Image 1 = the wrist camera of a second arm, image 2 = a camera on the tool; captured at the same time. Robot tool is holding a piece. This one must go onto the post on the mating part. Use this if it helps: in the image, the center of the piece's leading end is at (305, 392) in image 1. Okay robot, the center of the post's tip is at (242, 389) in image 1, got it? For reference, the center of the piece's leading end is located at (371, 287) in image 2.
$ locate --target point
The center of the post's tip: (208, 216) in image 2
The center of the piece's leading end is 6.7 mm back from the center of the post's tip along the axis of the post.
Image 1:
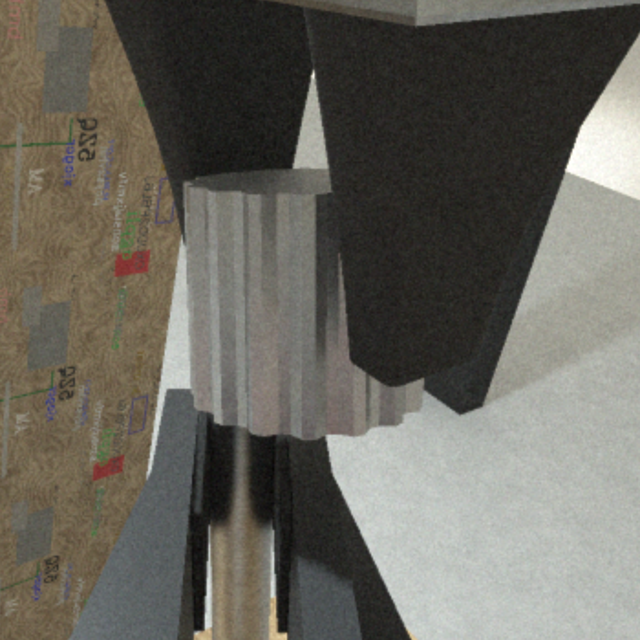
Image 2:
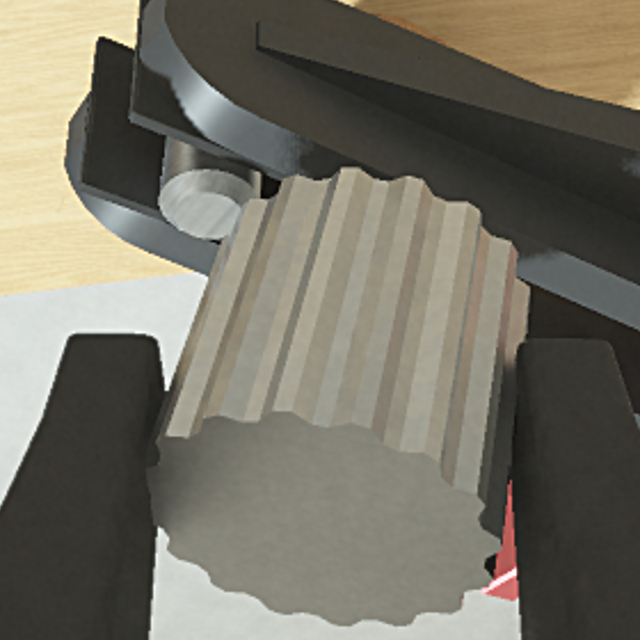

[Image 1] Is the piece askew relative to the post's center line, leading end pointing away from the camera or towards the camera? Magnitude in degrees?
12° towards

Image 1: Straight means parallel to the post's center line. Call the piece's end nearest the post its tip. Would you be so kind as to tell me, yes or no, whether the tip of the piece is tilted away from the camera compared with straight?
No

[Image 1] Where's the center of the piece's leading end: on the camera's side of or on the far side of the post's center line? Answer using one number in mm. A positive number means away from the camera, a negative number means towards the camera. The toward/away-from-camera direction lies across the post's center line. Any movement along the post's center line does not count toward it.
-10.7

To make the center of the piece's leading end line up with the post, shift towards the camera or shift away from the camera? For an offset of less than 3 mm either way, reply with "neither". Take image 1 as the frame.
away

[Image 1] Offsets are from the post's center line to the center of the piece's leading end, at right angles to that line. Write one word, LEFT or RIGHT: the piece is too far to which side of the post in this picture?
RIGHT

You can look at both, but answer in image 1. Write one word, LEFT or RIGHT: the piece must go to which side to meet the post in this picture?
LEFT

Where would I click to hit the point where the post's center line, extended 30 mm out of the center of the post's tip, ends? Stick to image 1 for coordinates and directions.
(243, 141)

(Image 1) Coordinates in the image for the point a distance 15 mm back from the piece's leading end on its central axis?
(305, 248)

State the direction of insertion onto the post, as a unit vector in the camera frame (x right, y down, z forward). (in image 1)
[0.00, 0.90, 0.43]

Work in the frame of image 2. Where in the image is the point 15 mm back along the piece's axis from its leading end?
(334, 444)

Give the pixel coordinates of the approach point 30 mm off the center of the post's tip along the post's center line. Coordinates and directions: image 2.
(178, 567)

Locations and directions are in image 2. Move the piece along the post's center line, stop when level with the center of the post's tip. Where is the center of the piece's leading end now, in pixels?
(370, 220)

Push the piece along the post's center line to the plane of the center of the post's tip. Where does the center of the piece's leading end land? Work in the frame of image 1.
(303, 445)

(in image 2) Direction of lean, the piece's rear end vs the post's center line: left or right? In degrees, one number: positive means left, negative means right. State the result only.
+11
